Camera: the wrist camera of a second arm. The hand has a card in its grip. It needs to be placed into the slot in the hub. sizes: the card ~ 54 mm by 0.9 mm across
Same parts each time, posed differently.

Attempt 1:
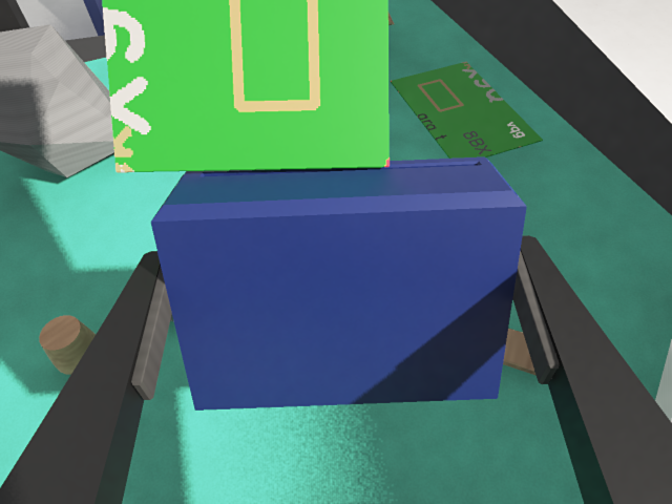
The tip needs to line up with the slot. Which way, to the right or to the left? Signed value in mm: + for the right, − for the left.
17.4
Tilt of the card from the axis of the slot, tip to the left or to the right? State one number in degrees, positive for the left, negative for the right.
3
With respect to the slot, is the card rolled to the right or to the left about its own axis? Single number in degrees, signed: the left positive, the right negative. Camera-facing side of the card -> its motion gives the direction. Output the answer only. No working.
1
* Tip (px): (252, 169)
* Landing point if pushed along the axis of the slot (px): (252, 172)

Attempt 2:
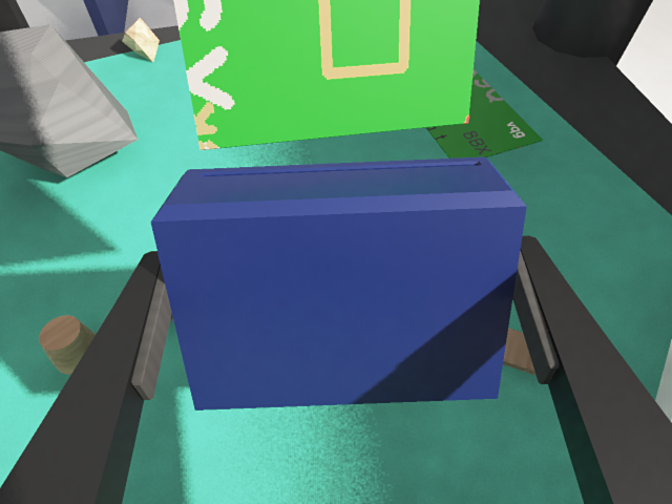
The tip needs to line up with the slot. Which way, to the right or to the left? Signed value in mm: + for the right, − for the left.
0.0
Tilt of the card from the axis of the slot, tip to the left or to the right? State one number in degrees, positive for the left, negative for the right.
0
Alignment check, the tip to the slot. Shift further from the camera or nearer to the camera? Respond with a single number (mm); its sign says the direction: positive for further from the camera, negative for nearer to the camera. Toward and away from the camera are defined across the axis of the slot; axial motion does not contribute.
-2.9
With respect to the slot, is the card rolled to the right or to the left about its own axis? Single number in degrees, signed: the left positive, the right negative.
-11
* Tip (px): (339, 135)
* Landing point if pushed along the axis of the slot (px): (340, 163)

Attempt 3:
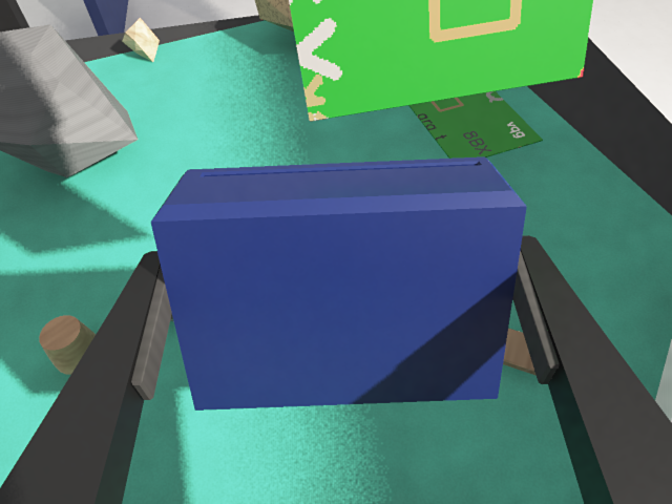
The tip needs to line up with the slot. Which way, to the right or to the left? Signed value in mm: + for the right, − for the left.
-20.4
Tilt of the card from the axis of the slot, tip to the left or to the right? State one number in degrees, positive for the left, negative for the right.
-5
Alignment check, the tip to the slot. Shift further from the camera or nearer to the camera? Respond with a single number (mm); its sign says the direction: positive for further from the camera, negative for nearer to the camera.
-7.5
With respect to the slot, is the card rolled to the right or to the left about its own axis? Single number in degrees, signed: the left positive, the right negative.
-4
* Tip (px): (445, 98)
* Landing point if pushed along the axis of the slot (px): (441, 155)

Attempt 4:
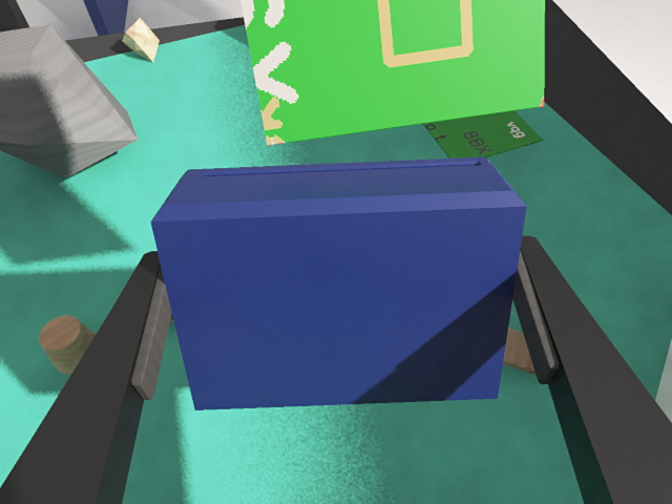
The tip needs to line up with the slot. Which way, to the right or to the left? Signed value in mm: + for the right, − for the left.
-12.6
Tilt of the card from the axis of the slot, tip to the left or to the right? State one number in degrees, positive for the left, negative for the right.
-6
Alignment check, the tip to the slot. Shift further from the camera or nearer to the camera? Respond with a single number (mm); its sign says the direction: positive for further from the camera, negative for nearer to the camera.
-2.7
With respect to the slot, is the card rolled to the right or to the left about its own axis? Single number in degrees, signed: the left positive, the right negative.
-1
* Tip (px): (404, 126)
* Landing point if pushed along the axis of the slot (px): (403, 163)

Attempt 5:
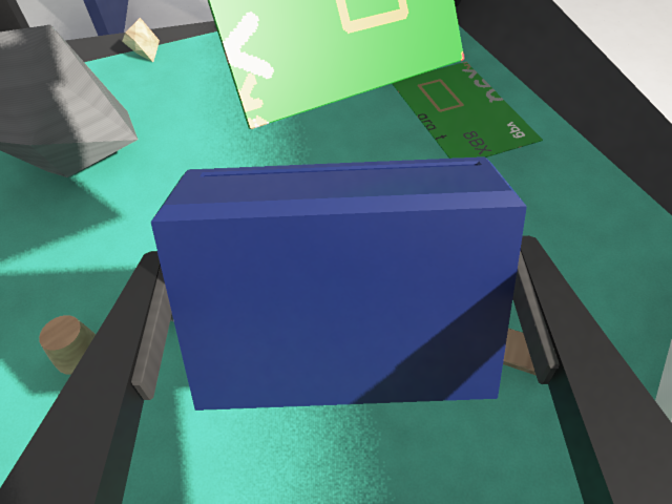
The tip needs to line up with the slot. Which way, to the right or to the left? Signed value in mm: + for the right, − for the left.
-6.0
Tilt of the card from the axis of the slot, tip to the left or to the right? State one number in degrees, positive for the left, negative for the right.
-13
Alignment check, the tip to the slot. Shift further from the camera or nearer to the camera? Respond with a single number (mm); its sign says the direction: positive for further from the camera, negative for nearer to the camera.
-7.3
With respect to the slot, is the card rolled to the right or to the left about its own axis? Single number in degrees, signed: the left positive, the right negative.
-35
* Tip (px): (369, 90)
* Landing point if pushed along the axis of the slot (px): (369, 155)
